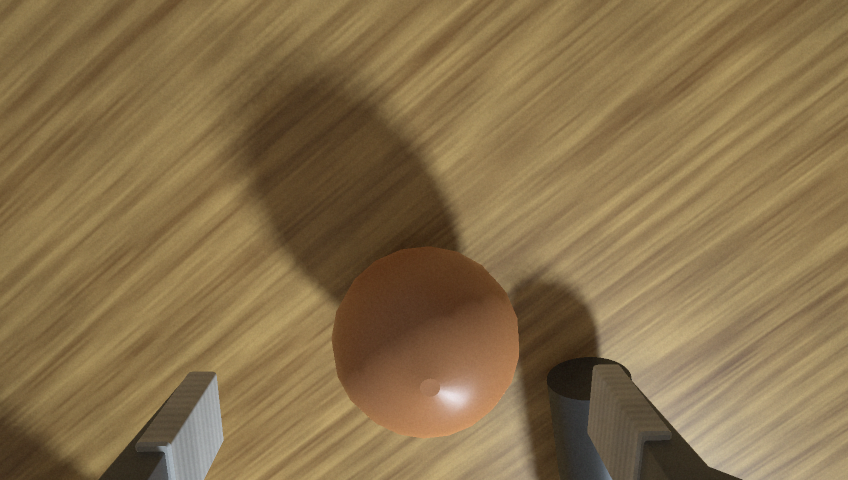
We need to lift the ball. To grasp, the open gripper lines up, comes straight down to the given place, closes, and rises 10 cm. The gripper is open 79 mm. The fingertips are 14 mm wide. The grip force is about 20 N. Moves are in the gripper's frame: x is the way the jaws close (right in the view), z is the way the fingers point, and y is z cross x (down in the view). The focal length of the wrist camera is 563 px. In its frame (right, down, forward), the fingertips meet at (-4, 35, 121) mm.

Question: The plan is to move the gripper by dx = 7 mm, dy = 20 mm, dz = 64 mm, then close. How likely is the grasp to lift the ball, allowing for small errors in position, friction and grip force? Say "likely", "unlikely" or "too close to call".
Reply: too close to call

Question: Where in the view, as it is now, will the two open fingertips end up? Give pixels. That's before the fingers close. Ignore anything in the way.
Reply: (308, 352) and (545, 348)

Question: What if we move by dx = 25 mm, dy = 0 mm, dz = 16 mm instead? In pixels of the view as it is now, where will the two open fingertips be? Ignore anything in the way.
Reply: (345, 367) and (666, 361)

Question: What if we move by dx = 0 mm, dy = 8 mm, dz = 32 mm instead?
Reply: (260, 366) and (549, 361)

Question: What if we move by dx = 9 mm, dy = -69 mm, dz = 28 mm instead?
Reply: (270, 68) and (612, 68)

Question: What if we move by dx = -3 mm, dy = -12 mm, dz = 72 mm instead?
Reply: (275, 254) and (513, 251)
